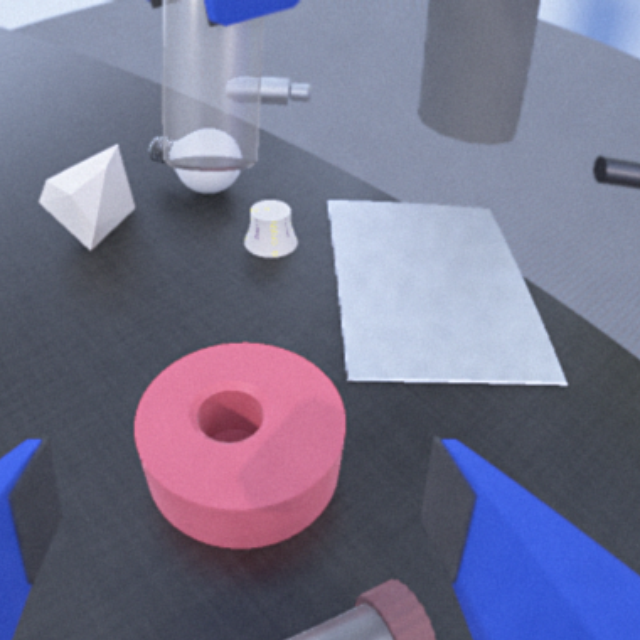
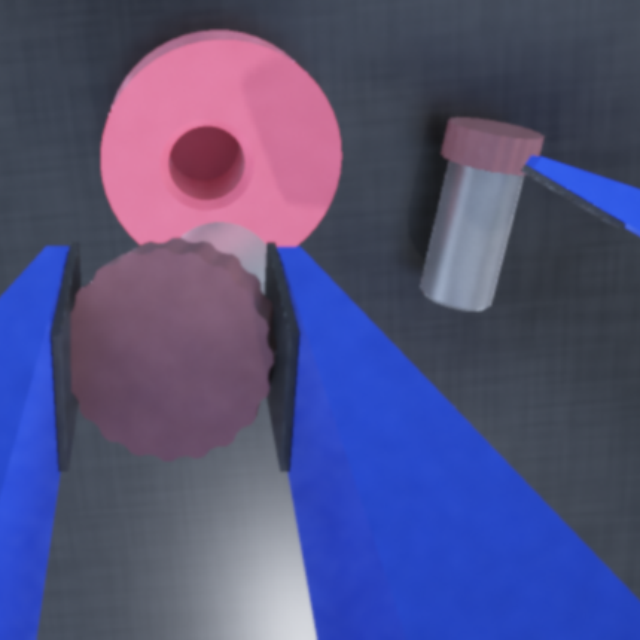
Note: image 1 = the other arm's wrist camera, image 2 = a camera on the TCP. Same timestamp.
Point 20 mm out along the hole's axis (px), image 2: (211, 189)
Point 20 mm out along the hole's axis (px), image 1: (225, 359)
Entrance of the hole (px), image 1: (229, 410)
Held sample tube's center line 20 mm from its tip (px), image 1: (212, 60)

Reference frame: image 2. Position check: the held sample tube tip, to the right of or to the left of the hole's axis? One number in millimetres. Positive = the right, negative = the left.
-1

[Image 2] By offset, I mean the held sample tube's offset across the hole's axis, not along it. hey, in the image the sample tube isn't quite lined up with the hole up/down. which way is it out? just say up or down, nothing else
up

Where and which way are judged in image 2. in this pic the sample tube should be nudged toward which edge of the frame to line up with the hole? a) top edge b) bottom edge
b
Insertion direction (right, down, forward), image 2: [0.00, -0.28, 0.96]
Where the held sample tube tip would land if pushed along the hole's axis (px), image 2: (202, 162)
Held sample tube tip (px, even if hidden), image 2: (221, 278)
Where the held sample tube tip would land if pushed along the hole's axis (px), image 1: (230, 406)
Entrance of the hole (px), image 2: (207, 165)
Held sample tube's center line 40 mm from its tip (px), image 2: (174, 342)
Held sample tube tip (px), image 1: (210, 163)

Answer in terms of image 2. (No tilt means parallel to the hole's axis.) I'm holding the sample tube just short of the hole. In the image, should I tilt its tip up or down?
Up

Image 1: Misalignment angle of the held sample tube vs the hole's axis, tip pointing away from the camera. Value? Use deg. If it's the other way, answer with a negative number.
-15

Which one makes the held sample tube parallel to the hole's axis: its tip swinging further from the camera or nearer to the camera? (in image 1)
Further
